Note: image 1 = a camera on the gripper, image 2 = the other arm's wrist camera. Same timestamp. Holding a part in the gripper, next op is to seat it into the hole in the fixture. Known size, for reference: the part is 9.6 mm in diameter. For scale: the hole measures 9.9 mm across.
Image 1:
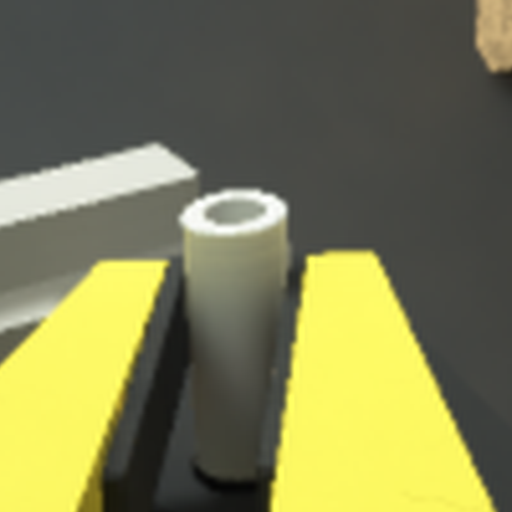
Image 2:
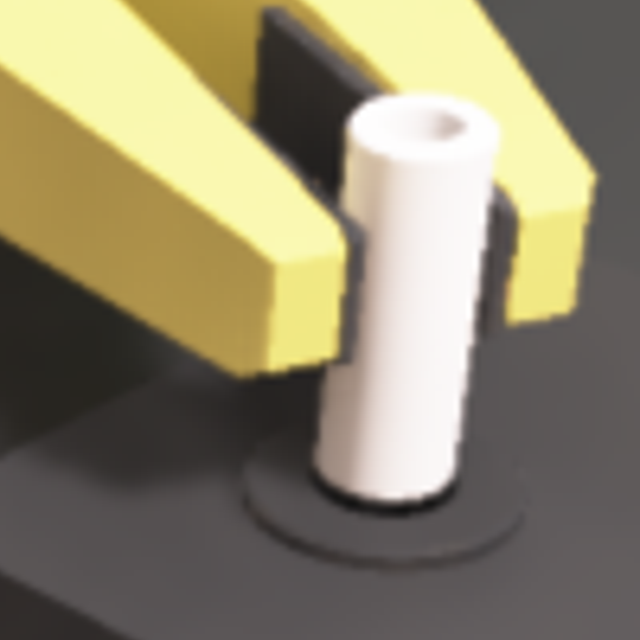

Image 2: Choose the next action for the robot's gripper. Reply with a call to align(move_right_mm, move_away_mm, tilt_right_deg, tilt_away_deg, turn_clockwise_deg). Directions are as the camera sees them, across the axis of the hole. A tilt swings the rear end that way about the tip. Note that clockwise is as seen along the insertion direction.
align(0.1, 0.0, 0, 0, 0)
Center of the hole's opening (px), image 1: (245, 461)
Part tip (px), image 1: (246, 451)
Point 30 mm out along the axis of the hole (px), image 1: (232, 177)
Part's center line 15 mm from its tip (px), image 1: (239, 312)
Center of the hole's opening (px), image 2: (384, 478)
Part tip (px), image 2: (384, 463)
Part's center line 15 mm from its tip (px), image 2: (407, 270)
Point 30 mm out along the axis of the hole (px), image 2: (431, 75)
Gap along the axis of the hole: 0.0012 m
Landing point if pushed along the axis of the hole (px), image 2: (382, 478)
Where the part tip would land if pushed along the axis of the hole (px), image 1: (246, 462)
